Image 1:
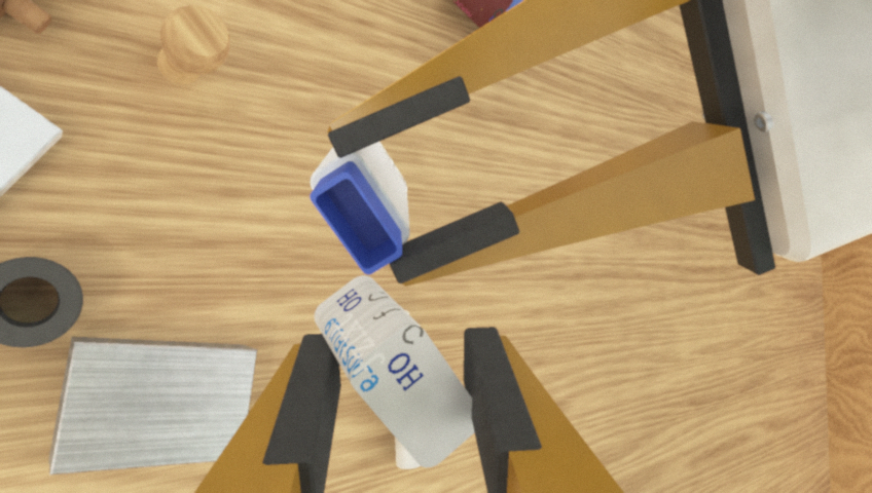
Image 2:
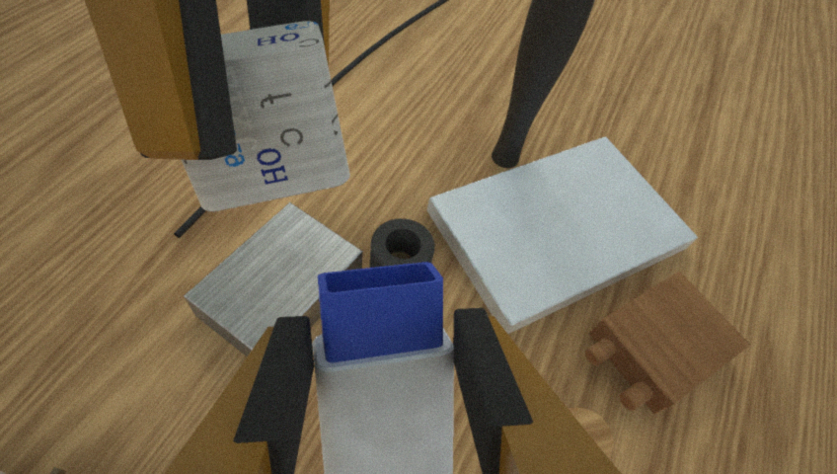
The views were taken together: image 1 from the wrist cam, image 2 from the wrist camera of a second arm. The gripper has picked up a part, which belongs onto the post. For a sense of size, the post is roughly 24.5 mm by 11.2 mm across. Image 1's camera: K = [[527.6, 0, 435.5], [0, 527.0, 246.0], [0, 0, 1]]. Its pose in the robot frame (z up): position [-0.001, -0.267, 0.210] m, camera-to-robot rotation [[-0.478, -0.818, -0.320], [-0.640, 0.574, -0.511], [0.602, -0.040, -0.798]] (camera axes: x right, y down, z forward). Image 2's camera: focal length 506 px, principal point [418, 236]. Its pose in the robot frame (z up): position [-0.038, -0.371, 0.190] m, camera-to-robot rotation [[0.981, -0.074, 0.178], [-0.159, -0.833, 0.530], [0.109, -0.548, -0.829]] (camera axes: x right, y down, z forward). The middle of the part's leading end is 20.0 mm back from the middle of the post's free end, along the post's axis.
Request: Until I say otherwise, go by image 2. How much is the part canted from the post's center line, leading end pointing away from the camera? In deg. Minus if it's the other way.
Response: 19.7
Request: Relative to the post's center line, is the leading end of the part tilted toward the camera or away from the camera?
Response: Away
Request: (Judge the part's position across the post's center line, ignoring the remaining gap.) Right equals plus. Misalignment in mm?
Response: -18.7 mm
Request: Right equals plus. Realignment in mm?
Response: 18.7 mm
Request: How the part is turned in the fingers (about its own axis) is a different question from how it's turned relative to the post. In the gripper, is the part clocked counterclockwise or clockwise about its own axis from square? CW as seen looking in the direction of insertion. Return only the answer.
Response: Counterclockwise
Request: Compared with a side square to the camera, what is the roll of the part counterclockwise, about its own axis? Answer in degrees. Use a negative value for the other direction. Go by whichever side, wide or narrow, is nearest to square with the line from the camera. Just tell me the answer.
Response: -7.1
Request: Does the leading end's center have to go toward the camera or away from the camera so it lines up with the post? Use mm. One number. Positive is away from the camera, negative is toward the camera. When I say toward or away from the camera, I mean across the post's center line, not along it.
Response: -5.7
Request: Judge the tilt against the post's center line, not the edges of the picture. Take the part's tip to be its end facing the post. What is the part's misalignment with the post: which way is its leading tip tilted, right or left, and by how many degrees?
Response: Right, 7.9 degrees
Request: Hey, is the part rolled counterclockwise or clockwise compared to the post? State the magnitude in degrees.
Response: Clockwise, 1.2°
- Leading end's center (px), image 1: [372, 337]
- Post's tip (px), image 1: [357, 225]
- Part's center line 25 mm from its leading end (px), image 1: [419, 396]
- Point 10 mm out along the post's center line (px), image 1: [353, 238]
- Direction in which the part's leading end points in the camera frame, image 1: [-0.42, -0.26, 0.87]
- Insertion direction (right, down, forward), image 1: [-0.07, -0.33, 0.94]
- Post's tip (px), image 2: [379, 277]
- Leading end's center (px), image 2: [277, 179]
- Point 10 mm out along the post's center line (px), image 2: [377, 230]
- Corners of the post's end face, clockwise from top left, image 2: [316, 273], [430, 261], [445, 281], [320, 295]
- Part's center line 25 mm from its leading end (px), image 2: [236, 50]
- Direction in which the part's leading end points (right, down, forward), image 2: [0.09, 0.77, 0.63]
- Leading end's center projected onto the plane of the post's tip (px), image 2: [286, 274]
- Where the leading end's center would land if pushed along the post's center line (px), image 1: [376, 298]
